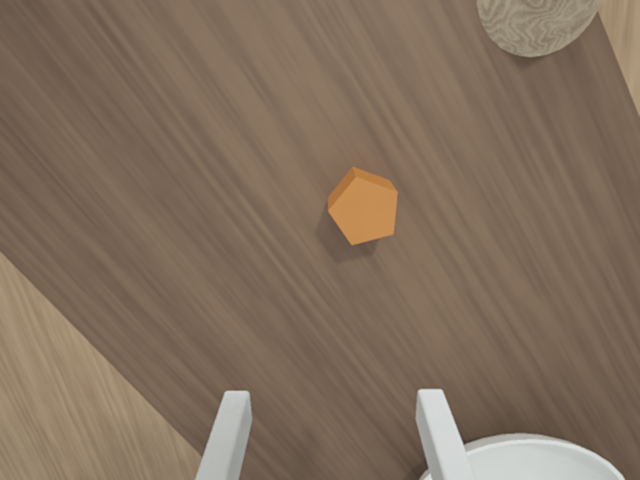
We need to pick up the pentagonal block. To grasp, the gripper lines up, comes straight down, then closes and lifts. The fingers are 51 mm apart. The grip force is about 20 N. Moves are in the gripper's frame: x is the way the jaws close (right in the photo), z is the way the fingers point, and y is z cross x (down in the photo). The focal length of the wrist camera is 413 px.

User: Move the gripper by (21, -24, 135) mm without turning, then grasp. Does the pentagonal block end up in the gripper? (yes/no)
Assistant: yes

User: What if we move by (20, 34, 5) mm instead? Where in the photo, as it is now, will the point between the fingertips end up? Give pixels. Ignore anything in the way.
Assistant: (391, 470)
